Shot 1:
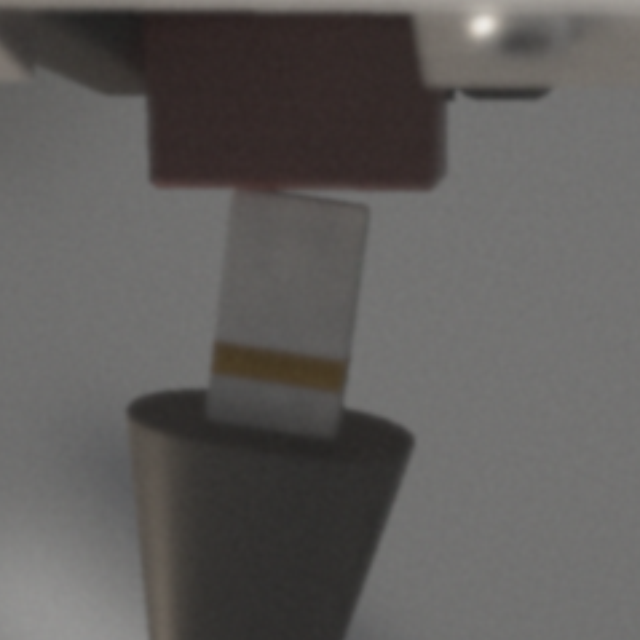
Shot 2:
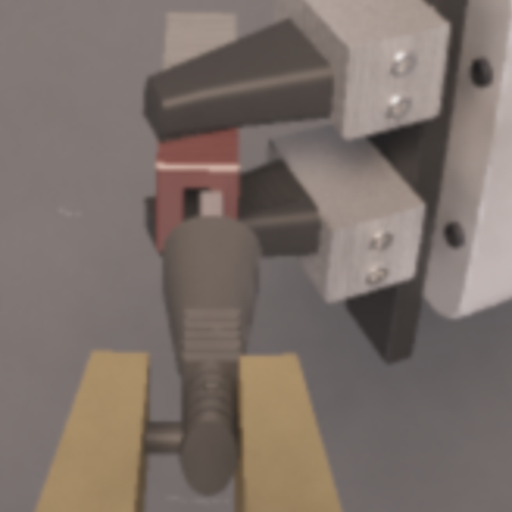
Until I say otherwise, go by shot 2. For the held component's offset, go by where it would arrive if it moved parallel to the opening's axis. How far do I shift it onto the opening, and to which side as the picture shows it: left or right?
2.2 mm to the left

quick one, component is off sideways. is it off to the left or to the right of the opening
to the right

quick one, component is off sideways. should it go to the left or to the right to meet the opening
to the left

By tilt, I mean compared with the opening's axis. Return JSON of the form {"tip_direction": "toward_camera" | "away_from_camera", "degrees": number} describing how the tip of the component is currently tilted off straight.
{"tip_direction": "away_from_camera", "degrees": 8}

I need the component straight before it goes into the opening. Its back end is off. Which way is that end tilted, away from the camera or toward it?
Toward the camera.
